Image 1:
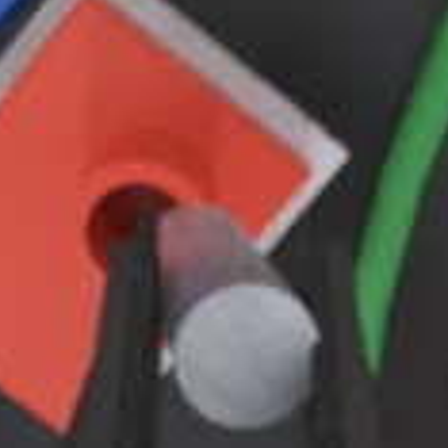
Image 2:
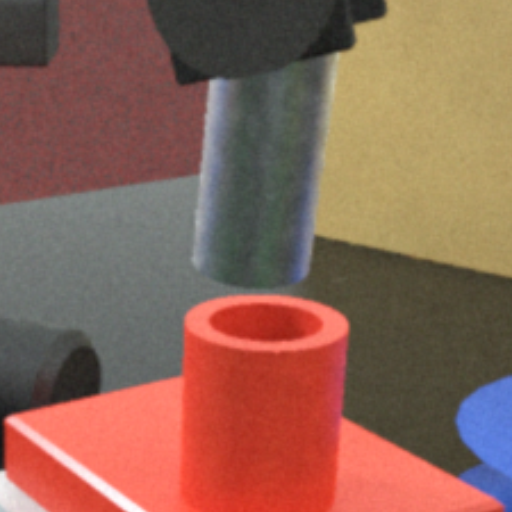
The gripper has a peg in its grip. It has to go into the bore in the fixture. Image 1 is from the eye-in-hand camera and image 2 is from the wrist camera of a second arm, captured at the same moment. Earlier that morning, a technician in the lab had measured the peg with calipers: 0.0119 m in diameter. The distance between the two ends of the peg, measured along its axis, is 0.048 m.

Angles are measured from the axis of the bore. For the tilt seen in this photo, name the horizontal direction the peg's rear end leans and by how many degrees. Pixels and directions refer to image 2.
Right, 3.5°
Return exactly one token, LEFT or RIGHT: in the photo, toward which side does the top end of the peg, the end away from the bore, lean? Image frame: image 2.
RIGHT
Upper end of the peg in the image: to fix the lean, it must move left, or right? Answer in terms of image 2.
left
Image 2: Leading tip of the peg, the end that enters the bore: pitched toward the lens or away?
Away
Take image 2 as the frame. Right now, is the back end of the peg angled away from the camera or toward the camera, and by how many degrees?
Toward the camera, 8.0 degrees
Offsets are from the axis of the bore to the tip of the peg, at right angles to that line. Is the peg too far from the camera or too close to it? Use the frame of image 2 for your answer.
Too close to the camera, by 7 mm.
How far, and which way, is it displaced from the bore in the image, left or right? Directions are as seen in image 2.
2 mm left
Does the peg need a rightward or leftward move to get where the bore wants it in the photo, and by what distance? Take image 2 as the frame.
Rightward, 2 mm
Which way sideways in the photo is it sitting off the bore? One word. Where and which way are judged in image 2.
left
